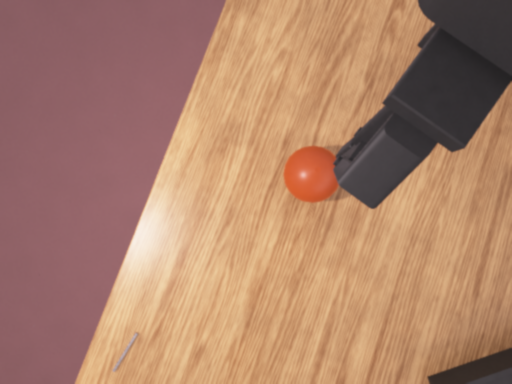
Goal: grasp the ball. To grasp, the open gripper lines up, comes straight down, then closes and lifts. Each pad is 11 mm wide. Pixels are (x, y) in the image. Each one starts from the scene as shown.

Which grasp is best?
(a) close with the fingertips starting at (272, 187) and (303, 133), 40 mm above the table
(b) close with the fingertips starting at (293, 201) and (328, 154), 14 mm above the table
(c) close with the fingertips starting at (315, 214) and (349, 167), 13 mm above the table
(b)
